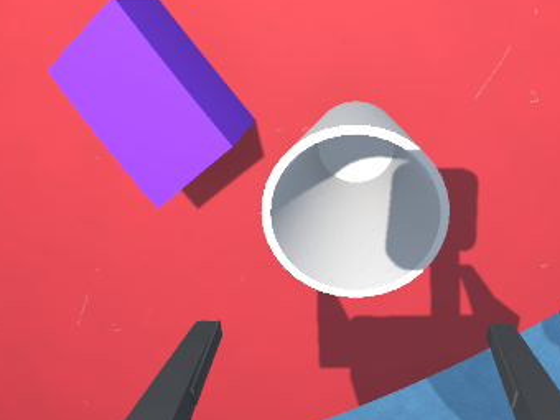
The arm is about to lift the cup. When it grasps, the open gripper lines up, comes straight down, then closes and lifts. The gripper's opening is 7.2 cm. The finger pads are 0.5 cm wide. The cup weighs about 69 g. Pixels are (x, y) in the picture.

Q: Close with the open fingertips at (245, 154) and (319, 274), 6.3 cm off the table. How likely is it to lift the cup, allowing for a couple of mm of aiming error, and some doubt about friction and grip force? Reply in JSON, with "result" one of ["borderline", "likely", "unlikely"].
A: {"result": "unlikely"}
